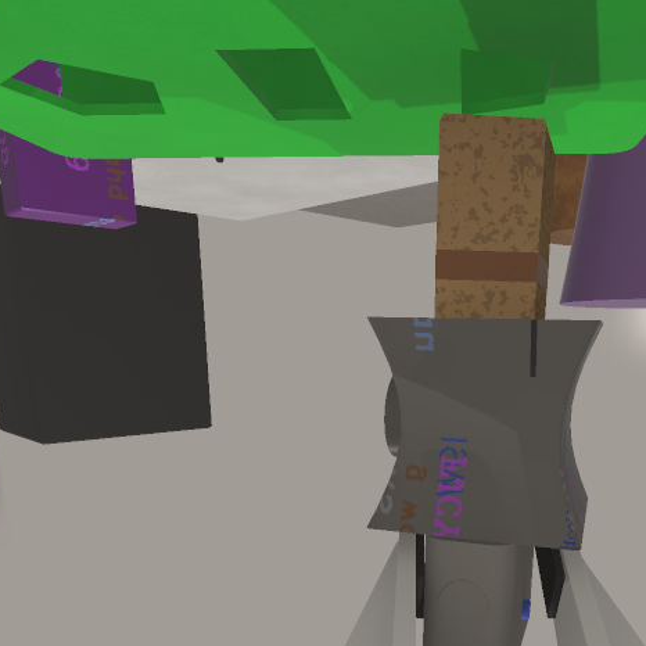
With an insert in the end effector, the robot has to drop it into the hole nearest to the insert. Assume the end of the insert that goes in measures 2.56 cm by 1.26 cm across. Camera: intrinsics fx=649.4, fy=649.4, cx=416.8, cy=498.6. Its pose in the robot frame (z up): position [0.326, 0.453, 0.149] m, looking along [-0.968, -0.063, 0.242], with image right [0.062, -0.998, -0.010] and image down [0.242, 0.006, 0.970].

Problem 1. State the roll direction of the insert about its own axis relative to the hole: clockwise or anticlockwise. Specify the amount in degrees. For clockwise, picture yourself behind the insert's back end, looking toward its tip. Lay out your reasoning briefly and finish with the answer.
Across its tip, its midline runs from [463, 140] to [549, 135]
Matched to the hole, that would run from [462, 137] to [549, 137]
So it's rolled about 12° anticlockwise
=> Anticlockwise, 12°
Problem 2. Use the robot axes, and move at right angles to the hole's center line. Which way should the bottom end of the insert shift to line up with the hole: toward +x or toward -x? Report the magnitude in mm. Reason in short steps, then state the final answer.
Move to the right ≈ -0.4 mm, along [0.18, -0.98, 0.00]
Move further from the camera ≈ 5.7 mm, along [-0.98, -0.18, 0.00]
x: -0.4 × 0.18 + 5.7 × -0.98 = -5.7 mm
=> -x, 5.7 mm
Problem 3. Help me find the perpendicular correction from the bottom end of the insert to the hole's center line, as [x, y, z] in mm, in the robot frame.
[-5.6, -0.6, 0.0]
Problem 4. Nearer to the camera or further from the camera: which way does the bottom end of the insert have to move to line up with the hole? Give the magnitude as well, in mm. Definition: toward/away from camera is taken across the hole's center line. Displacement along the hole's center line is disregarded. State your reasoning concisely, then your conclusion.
Tip at [505, 137], hole at [505, 85]
Gap along the axis ≈ 8.3 mm
Pushed straight in, it lands at [508, 70]
Its miss has a component of 15.5 px nearer to the camera
Scale that way ≈ 2.75 px/mm
Offset = 15.5 / 2.75 = 5.6 mm
=> Further, 5.6 mm
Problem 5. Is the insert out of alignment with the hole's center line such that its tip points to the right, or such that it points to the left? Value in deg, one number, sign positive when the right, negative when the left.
1
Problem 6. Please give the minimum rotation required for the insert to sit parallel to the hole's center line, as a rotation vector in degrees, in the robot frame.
[1, 1, 0]
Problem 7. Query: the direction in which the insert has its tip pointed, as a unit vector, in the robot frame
[0.01, -0.01, -1.00]
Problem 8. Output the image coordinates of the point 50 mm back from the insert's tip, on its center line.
[488, 487]
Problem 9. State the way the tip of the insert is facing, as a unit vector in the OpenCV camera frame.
[0.02, -0.97, -0.25]
